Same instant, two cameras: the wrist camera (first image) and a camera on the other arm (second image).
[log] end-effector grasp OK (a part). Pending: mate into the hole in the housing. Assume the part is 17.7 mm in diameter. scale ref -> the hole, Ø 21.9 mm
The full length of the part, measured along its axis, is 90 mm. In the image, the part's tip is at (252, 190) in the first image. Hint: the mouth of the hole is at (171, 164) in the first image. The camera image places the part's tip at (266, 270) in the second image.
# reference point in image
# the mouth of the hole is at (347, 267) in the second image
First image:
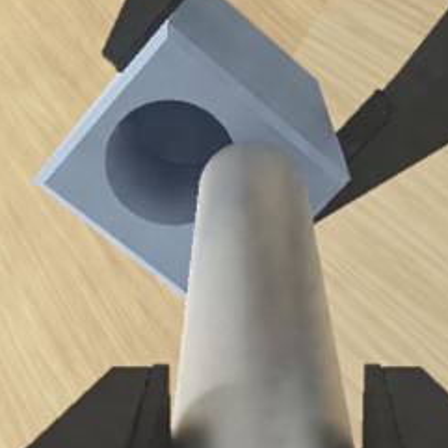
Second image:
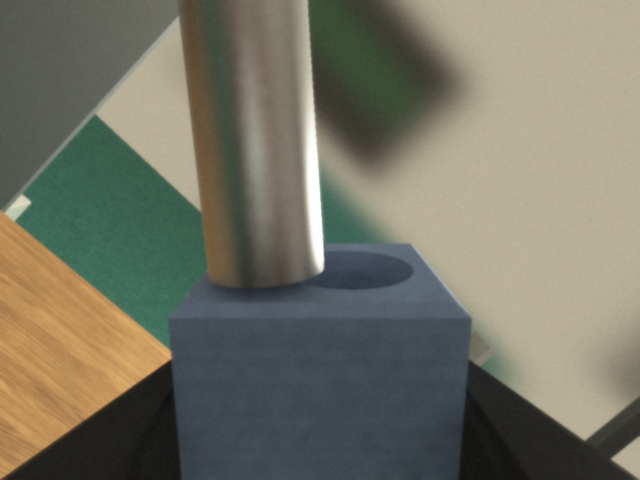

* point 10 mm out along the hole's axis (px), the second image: (348, 208)
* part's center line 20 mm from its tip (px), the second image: (255, 139)
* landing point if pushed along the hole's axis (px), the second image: (267, 278)
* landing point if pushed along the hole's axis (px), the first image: (252, 187)

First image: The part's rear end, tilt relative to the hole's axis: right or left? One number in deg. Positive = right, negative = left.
+1.7

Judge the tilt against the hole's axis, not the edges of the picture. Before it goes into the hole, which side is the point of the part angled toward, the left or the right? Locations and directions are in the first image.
It's angled toward the left.
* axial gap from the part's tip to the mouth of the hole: 1.2 mm

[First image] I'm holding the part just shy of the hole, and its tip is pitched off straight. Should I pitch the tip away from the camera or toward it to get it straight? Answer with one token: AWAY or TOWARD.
AWAY

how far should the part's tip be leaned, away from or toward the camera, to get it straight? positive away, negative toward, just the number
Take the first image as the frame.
+4.0°
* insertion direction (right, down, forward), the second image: [0.00, 0.97, 0.24]
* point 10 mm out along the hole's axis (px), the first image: (164, 183)
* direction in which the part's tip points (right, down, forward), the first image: [-0.04, -0.36, 0.93]

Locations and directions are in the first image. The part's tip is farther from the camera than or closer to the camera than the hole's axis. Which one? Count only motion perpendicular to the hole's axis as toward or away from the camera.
farther

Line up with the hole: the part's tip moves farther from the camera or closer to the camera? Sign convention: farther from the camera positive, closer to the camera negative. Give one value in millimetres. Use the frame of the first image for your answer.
-1.9
